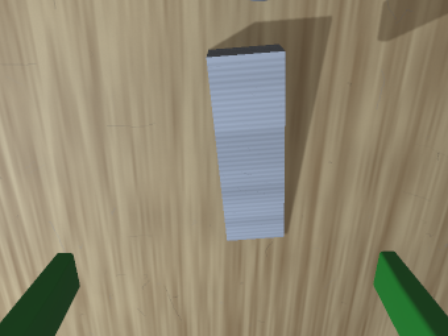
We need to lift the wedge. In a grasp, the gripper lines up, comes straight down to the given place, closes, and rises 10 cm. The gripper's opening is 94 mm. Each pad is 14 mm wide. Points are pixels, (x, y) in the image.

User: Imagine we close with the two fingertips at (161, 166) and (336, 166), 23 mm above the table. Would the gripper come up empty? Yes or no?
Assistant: Yes
